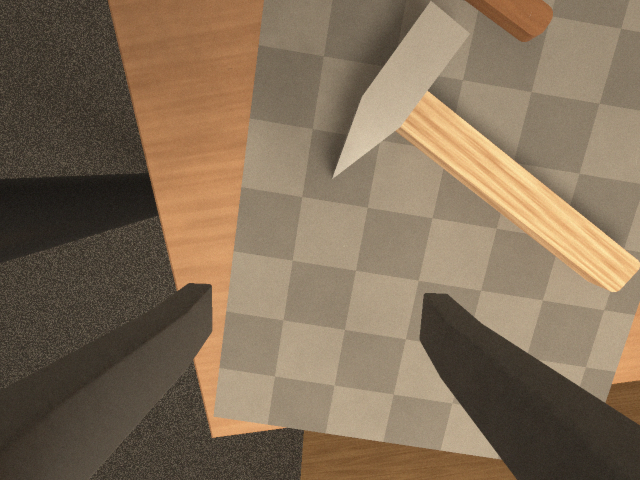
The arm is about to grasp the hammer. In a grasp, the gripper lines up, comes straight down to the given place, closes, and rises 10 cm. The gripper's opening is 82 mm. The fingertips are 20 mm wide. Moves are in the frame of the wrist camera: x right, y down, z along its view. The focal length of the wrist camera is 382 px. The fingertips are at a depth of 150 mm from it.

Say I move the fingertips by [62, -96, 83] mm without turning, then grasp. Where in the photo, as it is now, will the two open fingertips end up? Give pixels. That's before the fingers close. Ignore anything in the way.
[351, 126] and [486, 131]

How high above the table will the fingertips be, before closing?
13 mm

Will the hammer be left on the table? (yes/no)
yes
